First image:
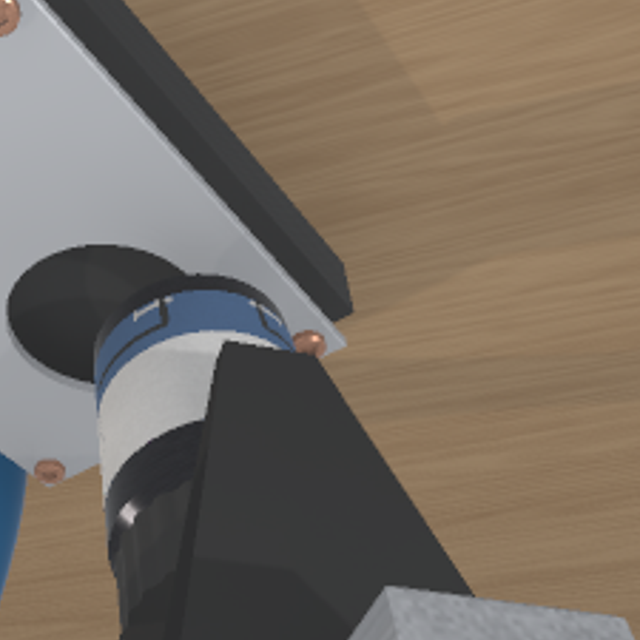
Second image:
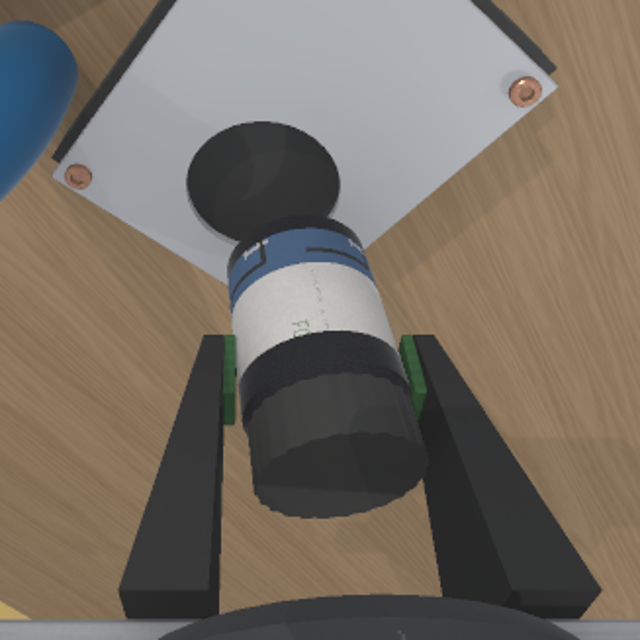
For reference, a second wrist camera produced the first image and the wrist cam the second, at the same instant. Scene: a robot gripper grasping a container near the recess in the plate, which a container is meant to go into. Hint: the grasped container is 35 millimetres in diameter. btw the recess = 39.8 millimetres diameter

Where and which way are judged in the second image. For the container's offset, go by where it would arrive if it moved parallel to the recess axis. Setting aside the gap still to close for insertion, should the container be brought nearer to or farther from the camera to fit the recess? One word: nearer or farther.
nearer

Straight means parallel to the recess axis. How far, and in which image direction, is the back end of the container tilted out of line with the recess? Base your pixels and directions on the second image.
8° to the right

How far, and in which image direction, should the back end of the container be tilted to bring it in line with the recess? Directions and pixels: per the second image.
8° to the left

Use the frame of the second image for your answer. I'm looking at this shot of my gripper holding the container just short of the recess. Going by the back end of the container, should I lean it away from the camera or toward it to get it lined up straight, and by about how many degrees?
Toward the camera, 5°

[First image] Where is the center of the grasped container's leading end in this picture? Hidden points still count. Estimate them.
(190, 348)

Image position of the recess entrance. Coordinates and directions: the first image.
(107, 324)

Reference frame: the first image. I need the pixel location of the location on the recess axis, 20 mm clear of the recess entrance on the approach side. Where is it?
(101, 403)

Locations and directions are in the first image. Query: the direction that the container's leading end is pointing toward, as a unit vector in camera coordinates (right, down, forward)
[-0.07, -0.55, 0.83]

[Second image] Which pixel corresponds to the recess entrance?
(262, 190)

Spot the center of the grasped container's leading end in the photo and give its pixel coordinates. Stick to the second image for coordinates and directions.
(294, 261)

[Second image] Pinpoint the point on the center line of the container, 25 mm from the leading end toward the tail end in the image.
(311, 339)

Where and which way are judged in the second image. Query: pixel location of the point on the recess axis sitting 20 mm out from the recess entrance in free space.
(260, 238)

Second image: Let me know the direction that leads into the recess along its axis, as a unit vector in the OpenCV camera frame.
[0.05, -0.59, 0.81]

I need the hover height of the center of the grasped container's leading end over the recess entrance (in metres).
0.0112

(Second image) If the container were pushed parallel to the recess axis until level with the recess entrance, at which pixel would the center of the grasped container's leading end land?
(294, 234)

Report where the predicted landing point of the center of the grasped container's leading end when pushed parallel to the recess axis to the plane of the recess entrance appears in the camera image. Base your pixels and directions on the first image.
(189, 306)
